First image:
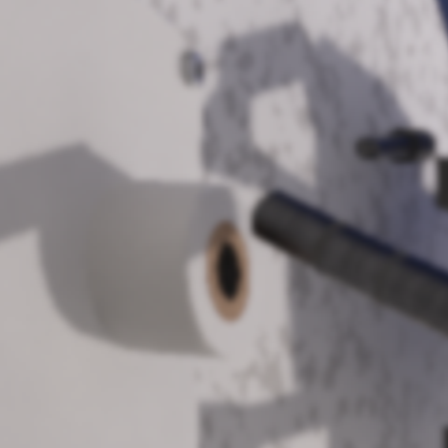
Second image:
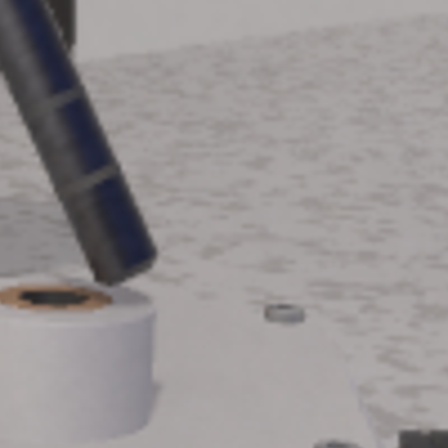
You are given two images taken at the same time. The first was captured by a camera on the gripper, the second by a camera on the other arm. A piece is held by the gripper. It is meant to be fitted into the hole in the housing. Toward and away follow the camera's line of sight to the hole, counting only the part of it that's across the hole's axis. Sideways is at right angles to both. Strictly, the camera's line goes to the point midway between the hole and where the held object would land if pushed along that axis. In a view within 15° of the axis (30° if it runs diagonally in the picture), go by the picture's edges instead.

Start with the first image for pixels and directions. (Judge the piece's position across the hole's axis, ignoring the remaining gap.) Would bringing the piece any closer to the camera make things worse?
No

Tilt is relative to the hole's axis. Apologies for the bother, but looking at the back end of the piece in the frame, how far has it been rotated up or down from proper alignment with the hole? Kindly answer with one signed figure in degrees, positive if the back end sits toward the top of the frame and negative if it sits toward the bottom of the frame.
-25°

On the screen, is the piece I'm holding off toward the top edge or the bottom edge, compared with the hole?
top

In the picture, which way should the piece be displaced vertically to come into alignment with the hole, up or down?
Down

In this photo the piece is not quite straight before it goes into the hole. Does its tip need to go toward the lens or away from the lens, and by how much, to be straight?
Toward the lens, 13°

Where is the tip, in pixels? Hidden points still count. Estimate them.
x=263, y=211

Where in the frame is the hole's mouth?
x=228, y=271

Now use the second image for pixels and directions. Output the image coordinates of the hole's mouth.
x=53, y=298

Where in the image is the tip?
x=131, y=276

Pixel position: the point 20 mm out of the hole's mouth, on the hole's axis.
x=61, y=79

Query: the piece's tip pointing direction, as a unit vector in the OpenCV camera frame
[0.42, 0.90, 0.14]

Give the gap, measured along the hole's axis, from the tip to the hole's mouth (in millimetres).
2.8 mm

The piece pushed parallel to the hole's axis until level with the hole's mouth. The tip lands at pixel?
x=130, y=307

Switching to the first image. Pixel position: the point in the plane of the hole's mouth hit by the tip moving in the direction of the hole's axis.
x=238, y=210
